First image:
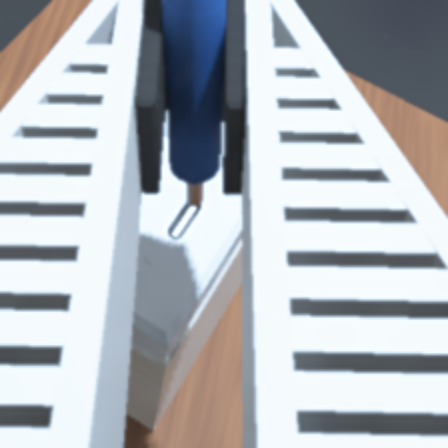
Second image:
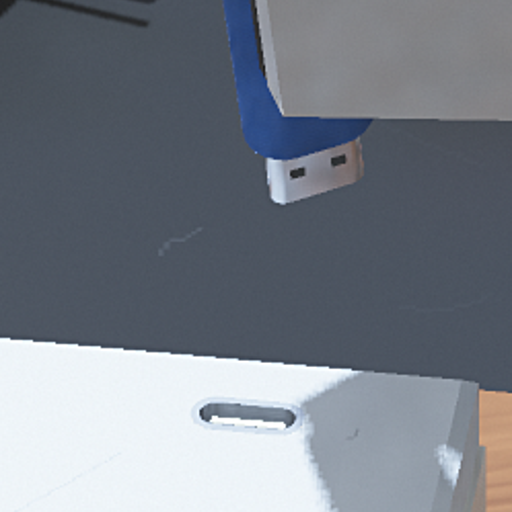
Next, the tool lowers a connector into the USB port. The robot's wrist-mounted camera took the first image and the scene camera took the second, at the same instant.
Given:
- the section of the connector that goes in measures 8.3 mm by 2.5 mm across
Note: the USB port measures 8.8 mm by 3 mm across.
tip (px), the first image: [195, 183]
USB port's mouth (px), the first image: [184, 218]
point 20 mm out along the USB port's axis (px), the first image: [196, 154]
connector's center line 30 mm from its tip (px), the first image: [195, 31]
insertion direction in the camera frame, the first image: [-0.11, 0.64, 0.76]
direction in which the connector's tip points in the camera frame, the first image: [-0.01, 0.71, 0.70]
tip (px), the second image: [317, 185]
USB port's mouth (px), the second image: [247, 416]
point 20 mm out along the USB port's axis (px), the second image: [236, 239]
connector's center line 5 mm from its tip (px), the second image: [311, 143]
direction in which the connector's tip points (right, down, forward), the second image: [0.10, 0.68, 0.72]
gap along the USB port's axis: 24 mm
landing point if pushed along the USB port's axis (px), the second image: [326, 399]
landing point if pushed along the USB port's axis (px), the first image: [181, 259]

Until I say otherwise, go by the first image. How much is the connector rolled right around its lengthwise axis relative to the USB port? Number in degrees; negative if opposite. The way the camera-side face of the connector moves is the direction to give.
+29

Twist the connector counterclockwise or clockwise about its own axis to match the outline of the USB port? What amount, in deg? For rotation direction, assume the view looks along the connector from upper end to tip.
clockwise, 29°

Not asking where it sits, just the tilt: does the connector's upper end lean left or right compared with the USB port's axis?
left

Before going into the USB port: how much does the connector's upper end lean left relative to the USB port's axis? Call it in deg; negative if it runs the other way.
+6

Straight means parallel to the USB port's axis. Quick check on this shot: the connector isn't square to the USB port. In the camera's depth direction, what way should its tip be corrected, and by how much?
Away from the camera, 5°

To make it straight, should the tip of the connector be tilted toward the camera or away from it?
The tip should be tilted 5° away from the camera.

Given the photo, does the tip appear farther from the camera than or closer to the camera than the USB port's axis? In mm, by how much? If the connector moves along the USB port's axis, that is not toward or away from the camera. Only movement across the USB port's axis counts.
closer, 7 mm

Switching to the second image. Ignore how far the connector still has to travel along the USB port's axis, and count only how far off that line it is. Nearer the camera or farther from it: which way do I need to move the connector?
Nearer the camera.

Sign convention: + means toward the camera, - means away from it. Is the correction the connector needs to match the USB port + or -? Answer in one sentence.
The correction is +.
